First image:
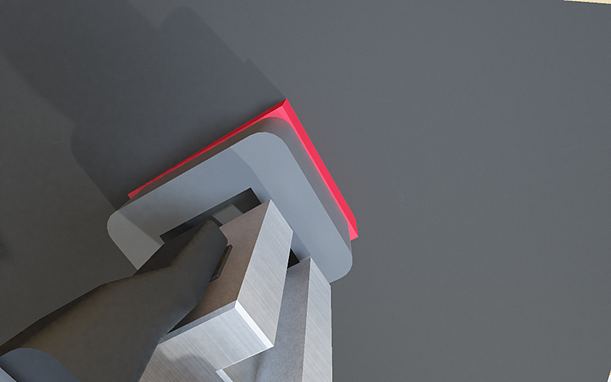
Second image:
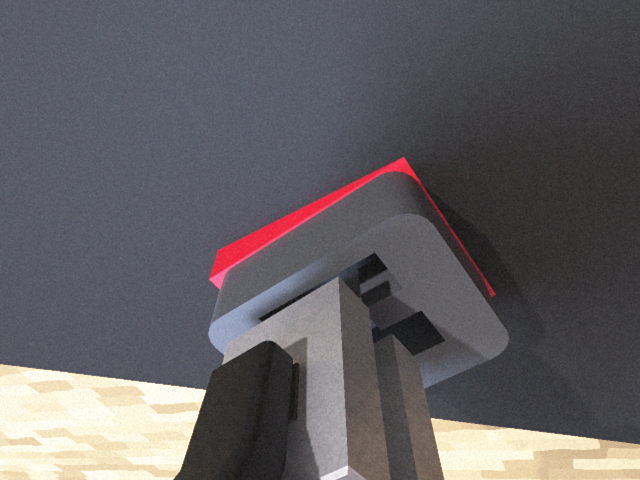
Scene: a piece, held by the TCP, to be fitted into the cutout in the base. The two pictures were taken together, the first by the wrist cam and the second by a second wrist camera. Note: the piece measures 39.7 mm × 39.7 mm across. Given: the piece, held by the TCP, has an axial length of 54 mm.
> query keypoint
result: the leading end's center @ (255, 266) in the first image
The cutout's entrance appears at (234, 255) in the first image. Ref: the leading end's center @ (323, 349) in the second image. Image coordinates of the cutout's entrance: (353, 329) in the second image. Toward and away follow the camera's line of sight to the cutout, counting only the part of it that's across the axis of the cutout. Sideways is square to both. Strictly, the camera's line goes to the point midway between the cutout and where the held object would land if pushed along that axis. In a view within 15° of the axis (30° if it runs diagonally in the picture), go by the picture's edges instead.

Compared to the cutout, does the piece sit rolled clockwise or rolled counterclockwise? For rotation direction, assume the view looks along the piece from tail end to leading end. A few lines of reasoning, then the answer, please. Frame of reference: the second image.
Across its leading end, its midline runs from (274, 376) to (377, 320)
Matched to the cutout, that would run from (273, 375) to (378, 321)
So it's rolled about 2° counterclockwise
Answer: counterclockwise
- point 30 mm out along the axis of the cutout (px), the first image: (212, 307)
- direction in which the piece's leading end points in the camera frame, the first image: [0.05, -0.38, 0.92]
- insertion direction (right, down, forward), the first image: [0.05, -0.38, 0.92]
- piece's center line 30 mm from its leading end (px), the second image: (324, 442)
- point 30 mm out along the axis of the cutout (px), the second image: (360, 413)
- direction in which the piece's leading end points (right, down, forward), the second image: [0.00, -0.55, 0.84]
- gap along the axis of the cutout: 7.2 mm
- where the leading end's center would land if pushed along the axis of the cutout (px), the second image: (323, 332)
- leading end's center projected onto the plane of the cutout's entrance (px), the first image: (258, 256)
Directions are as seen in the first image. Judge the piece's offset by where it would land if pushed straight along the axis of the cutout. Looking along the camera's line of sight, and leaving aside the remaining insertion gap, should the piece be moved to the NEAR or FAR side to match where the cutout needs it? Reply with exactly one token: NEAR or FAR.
FAR
